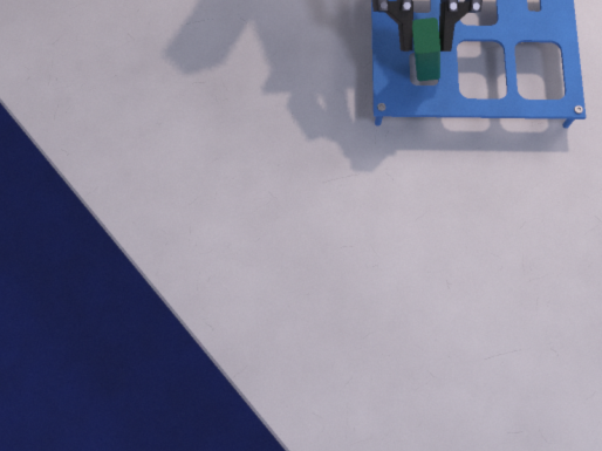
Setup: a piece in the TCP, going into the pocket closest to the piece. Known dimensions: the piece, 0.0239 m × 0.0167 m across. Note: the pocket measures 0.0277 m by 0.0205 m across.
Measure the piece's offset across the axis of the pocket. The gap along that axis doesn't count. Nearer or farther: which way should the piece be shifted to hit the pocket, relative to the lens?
Farther
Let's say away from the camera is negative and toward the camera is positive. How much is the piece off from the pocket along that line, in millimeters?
+1.5 mm
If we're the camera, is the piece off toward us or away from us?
toward us
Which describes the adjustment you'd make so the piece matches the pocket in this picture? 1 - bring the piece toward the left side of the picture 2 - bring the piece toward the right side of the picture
1
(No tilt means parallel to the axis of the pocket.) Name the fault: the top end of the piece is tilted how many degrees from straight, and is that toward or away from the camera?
8.3 degrees toward the camera
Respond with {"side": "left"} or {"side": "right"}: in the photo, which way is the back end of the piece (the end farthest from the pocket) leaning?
{"side": "left"}
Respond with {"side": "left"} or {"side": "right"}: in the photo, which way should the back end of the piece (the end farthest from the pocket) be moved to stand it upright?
{"side": "right"}
